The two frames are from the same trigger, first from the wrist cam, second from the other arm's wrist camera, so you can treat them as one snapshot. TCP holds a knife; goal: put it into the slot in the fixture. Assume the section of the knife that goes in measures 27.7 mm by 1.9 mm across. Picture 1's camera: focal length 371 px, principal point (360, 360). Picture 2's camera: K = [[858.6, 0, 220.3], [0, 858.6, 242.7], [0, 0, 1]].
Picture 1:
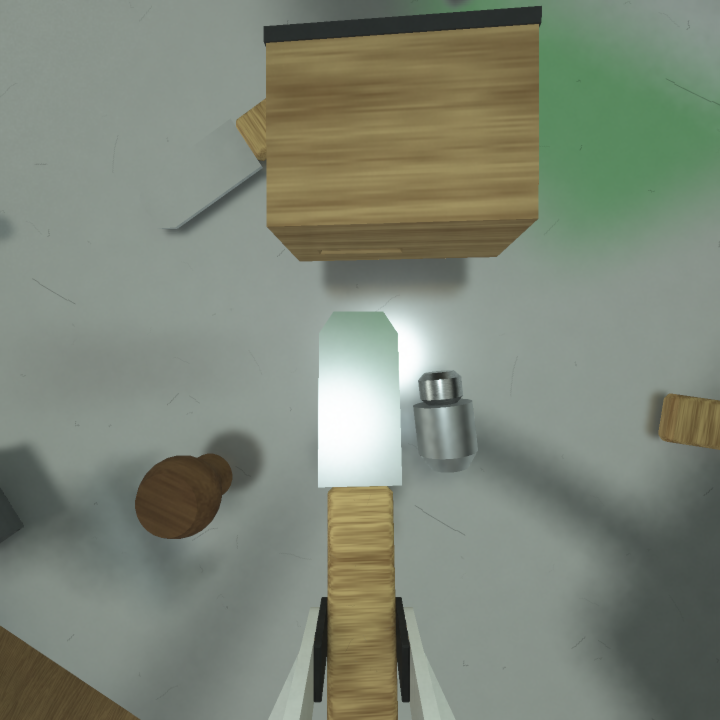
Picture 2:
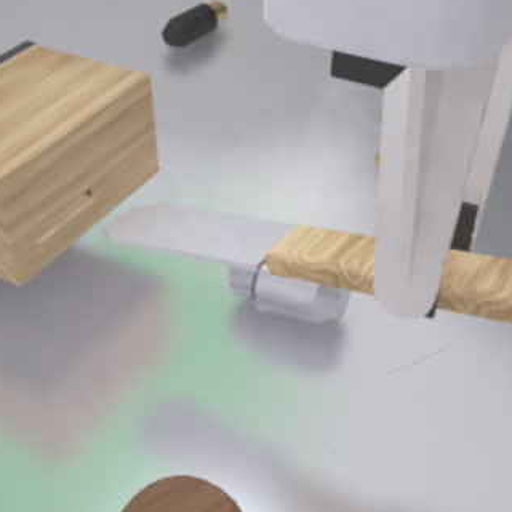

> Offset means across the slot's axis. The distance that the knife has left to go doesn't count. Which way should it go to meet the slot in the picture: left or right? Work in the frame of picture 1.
Right
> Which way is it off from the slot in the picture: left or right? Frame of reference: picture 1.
Left
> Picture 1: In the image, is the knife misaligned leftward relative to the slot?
Yes
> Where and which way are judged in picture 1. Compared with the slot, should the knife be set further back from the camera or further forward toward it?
Further back
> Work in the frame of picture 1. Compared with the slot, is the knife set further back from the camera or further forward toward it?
Further forward
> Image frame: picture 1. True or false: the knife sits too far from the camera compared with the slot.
False
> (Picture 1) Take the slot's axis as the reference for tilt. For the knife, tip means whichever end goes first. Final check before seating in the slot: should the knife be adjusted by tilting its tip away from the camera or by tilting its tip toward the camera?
It should be adjusted by tilting its tip 9° toward the camera.
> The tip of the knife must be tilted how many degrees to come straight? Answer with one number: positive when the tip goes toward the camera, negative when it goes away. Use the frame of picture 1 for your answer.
+9°
